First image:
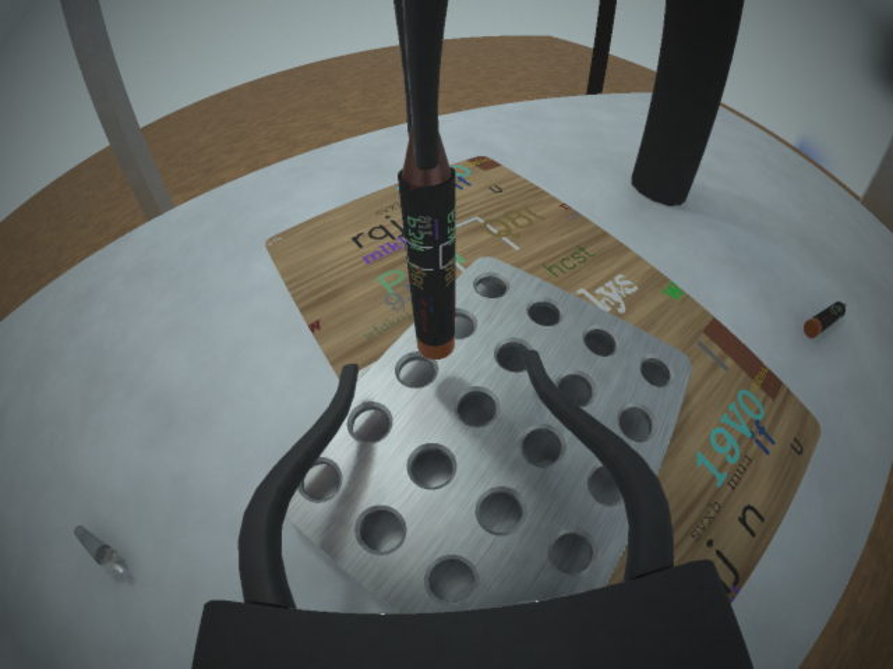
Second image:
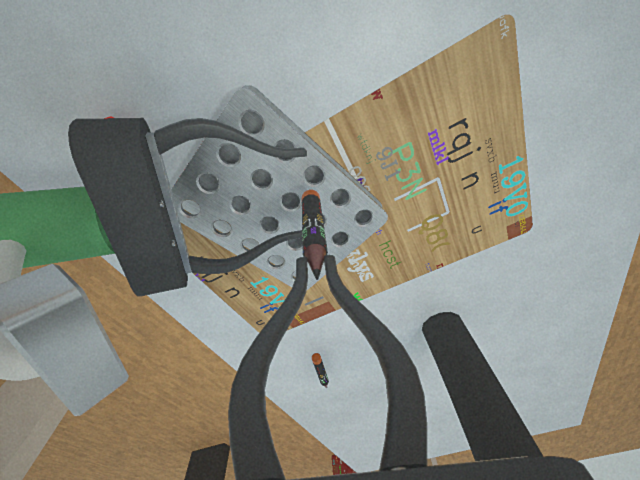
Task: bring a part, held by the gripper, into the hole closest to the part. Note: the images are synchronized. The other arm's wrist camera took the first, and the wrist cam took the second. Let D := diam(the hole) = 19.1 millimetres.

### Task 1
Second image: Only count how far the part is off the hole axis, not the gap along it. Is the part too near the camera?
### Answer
No
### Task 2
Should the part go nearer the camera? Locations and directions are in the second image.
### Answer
Yes
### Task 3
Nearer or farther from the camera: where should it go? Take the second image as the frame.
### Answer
nearer
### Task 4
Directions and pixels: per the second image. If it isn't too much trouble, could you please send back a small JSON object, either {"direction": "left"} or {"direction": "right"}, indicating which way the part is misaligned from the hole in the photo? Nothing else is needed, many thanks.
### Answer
{"direction": "left"}
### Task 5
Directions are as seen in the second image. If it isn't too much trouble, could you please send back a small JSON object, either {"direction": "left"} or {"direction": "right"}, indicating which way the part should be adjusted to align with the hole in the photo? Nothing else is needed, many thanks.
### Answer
{"direction": "right"}
